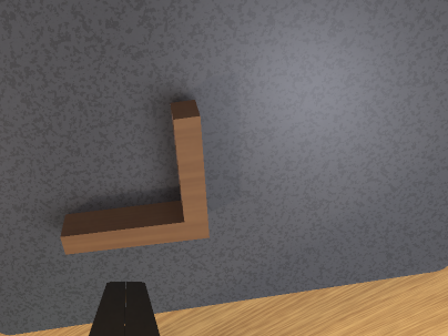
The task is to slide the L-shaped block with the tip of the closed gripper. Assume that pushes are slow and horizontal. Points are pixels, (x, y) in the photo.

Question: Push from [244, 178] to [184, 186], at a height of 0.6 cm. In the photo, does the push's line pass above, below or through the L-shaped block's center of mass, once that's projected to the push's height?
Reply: Through it

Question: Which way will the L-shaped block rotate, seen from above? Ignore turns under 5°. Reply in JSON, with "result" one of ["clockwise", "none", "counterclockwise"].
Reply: {"result": "none"}
